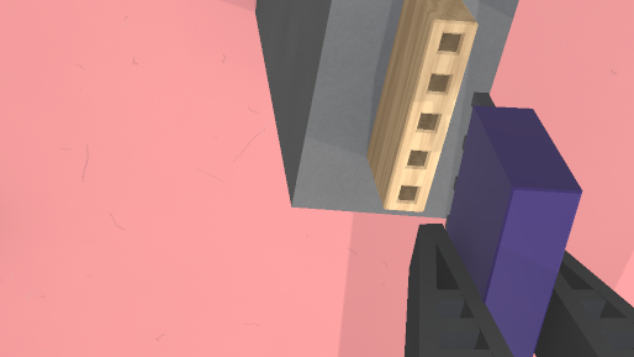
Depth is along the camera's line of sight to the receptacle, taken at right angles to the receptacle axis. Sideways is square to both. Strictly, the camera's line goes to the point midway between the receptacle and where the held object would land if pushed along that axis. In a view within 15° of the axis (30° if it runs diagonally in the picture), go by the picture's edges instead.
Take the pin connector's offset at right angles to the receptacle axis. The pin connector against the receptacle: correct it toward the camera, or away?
toward the camera
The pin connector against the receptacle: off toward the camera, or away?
away
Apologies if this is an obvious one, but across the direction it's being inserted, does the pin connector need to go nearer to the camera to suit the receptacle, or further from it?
nearer
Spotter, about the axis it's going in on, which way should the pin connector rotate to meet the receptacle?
Clockwise
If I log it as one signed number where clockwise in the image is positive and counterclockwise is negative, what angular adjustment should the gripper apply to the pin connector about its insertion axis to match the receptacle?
3°
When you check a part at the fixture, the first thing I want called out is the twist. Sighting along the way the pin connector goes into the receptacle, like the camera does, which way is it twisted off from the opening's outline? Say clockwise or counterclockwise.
counterclockwise
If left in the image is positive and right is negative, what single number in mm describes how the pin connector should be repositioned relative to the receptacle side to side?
+0.8 mm
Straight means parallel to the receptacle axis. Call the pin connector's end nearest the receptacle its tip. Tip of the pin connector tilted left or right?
Right
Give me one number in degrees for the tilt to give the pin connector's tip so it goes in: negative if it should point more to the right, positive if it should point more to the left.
+2°
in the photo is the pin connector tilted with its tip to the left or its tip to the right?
right
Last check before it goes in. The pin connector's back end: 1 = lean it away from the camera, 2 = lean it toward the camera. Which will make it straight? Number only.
1
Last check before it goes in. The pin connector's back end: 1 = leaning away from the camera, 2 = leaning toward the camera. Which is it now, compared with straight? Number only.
2
